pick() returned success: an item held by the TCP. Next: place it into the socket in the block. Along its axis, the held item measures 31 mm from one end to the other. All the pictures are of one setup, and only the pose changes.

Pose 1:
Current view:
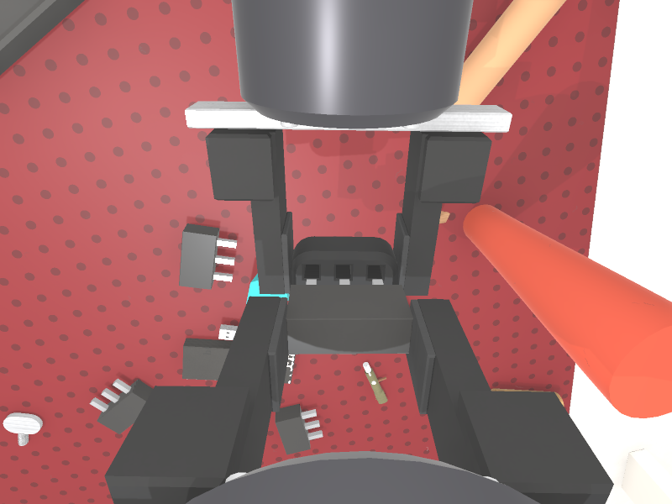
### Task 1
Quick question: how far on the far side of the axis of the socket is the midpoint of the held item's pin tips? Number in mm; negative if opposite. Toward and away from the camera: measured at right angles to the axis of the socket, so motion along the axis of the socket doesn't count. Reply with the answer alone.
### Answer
2
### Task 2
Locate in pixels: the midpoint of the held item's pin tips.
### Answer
x=344, y=283
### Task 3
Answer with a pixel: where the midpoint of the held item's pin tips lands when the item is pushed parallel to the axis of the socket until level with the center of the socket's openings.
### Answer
x=344, y=277
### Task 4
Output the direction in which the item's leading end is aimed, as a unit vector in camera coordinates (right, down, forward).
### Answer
[-0.03, -0.42, 0.91]

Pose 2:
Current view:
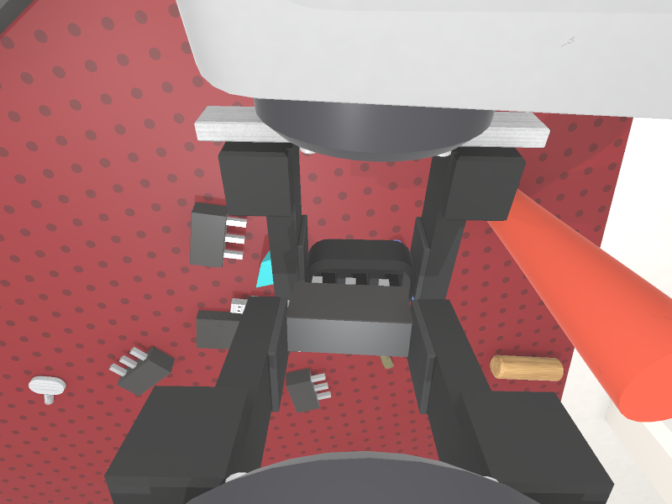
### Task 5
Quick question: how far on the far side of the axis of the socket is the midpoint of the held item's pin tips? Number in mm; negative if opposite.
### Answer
0
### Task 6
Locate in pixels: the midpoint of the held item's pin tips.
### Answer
x=350, y=281
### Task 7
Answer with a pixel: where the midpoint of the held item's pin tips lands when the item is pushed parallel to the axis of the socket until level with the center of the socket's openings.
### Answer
x=350, y=280
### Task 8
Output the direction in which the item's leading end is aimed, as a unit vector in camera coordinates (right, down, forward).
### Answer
[0.06, -0.45, 0.89]

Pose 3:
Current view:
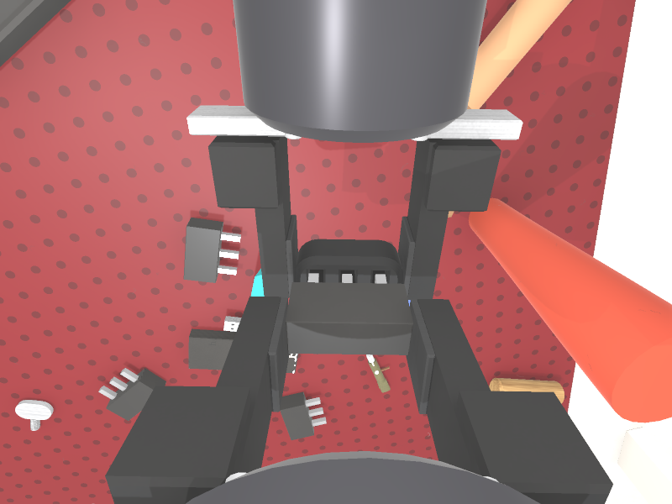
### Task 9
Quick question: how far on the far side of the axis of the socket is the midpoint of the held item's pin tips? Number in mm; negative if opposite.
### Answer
-2
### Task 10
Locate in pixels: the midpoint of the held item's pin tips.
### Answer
x=346, y=277
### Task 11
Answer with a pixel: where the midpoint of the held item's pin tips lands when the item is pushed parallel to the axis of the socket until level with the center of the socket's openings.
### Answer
x=346, y=272
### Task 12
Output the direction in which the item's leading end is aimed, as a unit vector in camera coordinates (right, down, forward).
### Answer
[0.01, -0.51, 0.86]

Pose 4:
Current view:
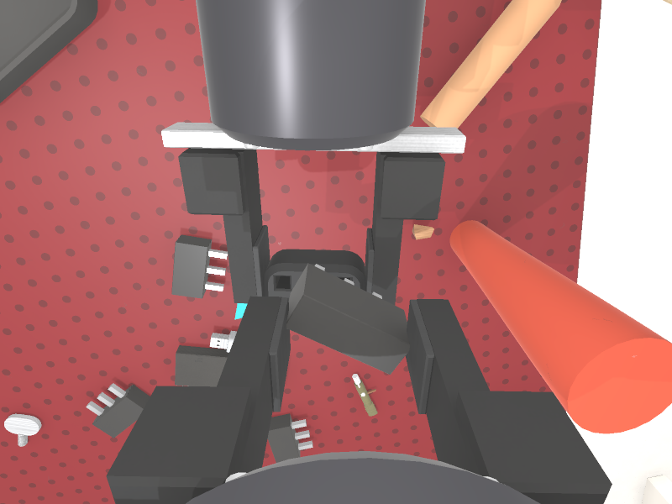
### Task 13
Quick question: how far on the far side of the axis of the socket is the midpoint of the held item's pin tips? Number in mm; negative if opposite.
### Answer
-6
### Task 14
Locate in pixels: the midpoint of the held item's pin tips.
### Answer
x=347, y=283
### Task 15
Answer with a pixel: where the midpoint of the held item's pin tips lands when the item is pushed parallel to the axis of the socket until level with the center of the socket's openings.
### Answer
x=347, y=273
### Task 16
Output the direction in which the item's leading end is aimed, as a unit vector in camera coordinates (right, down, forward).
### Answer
[0.01, -0.42, 0.91]

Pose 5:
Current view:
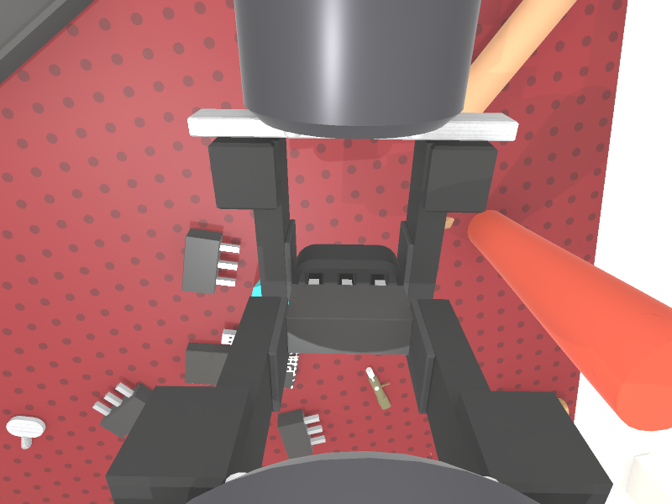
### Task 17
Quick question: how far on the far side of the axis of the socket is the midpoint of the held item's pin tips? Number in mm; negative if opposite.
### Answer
0
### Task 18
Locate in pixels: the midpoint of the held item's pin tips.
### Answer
x=346, y=283
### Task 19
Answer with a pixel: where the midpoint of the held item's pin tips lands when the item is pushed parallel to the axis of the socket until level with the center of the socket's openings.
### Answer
x=346, y=281
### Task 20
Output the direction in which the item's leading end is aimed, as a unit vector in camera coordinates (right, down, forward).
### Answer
[0.01, -0.42, 0.91]

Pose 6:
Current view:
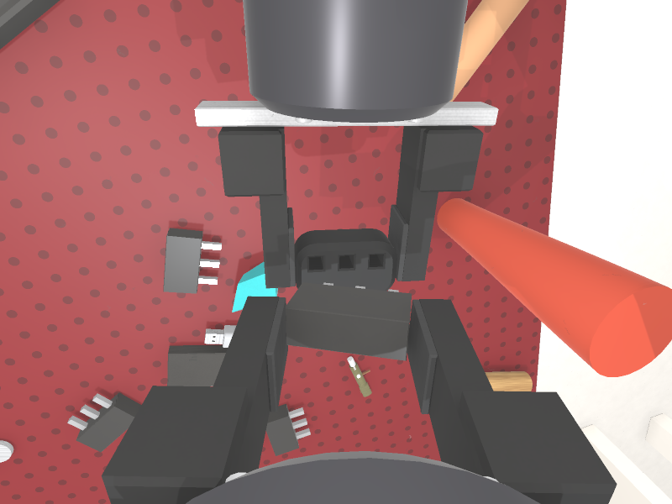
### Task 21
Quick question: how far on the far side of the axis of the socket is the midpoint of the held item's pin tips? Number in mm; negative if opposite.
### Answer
6
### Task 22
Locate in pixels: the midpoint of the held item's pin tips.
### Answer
x=360, y=290
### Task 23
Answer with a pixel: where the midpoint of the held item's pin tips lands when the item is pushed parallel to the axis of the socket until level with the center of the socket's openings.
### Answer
x=354, y=273
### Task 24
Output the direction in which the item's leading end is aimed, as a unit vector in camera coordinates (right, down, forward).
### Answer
[0.21, -0.30, 0.93]

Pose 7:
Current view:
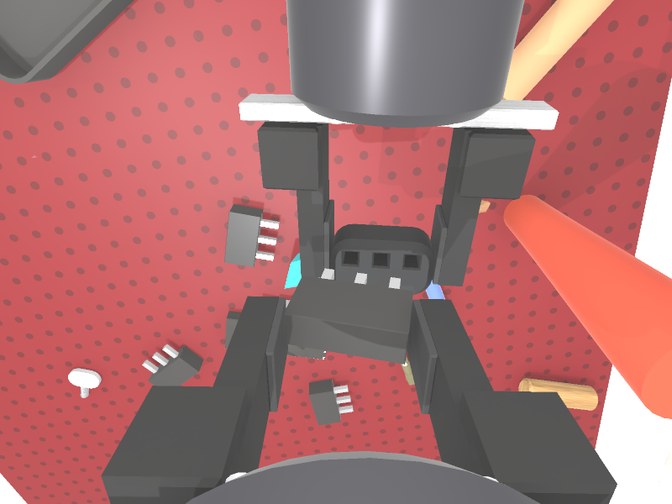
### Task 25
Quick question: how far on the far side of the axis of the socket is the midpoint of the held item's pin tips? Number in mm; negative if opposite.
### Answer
-1
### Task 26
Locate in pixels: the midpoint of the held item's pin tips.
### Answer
x=361, y=277
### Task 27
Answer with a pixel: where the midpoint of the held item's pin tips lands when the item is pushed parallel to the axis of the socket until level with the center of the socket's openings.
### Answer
x=363, y=258
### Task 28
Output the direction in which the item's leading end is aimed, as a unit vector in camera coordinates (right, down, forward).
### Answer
[0.22, -0.52, 0.82]

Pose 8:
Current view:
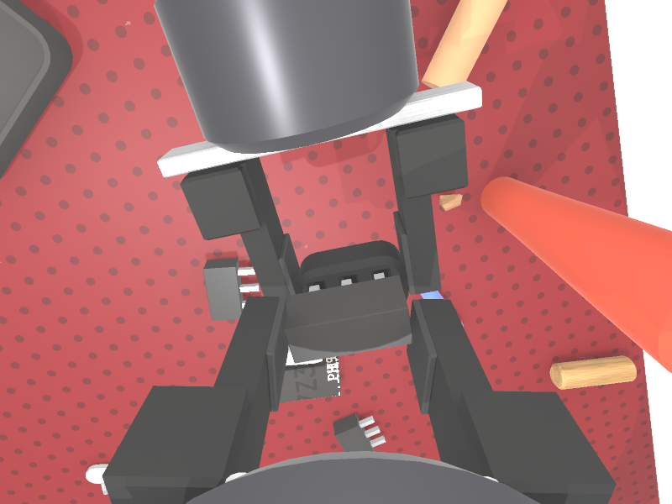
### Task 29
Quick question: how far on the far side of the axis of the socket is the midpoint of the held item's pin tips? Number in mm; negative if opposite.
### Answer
0
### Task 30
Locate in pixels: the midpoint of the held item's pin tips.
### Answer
x=347, y=283
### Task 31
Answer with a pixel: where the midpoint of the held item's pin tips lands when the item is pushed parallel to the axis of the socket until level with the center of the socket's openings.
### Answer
x=347, y=283
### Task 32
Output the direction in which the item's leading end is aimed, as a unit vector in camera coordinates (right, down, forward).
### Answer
[0.01, -0.42, 0.91]
